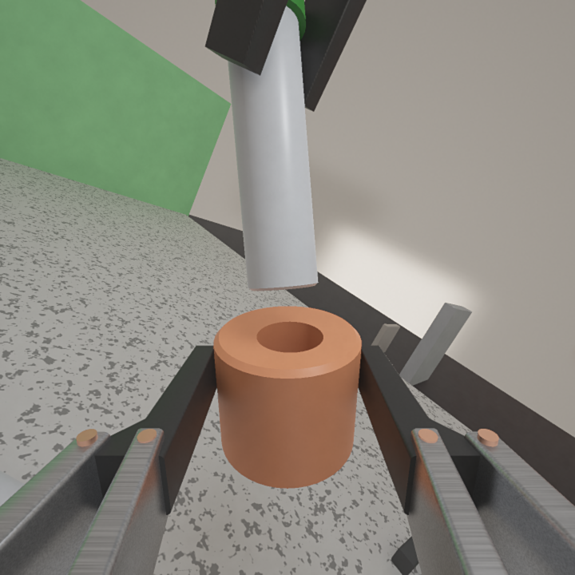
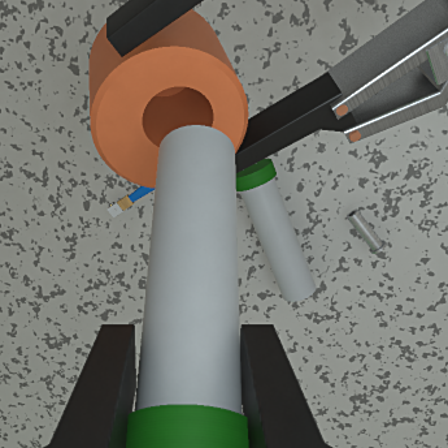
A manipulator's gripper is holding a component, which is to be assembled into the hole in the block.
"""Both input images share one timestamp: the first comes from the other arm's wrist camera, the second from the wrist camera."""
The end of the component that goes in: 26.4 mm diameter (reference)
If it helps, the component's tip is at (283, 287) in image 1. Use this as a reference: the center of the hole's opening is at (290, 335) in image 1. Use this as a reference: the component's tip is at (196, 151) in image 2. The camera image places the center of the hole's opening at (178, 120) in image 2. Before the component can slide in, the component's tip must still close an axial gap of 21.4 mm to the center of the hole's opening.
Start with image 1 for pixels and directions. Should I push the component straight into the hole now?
Not yet. Tilt the component's rear end 5° to the right and 15° nearer to the camera, pivoting on its tip. Shift the component 2.6 mm to the right and 2.6 mm further from the camera. Then slide it straight in.
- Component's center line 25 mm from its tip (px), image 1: (277, 220)
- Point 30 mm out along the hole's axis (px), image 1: (290, 263)
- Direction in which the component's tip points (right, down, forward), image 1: [0.08, 0.99, 0.06]
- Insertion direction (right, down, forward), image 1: [0.00, 0.95, 0.32]
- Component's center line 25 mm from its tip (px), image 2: (195, 208)
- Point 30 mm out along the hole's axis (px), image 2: (190, 164)
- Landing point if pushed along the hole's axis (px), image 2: (187, 121)
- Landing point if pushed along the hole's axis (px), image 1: (283, 338)
